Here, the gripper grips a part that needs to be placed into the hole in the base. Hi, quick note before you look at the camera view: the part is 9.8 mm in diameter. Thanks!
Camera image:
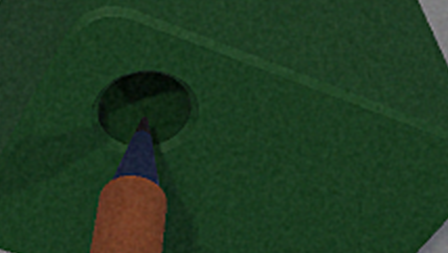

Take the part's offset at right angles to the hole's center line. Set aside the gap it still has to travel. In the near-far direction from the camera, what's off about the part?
It's too far from the camera.
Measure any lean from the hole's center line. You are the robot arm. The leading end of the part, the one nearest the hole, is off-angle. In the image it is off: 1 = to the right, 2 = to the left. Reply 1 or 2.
1
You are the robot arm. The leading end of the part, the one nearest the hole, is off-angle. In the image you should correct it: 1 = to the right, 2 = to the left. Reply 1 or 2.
2
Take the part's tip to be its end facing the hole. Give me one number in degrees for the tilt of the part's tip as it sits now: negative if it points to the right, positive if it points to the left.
-9°
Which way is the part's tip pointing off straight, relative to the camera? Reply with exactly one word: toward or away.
away
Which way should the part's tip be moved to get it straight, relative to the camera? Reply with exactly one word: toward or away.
toward
